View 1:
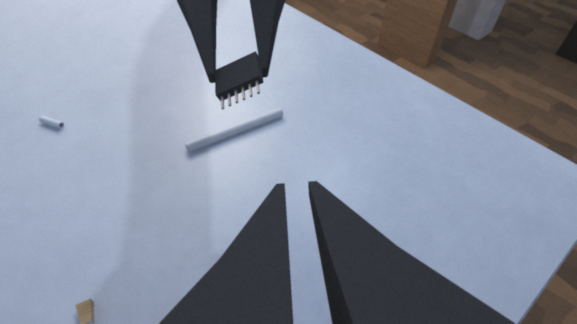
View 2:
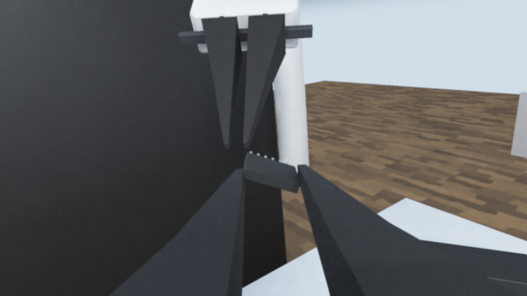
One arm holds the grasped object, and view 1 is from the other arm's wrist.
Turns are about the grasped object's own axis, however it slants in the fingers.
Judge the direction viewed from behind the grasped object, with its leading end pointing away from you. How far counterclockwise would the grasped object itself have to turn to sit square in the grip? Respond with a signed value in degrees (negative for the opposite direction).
+22
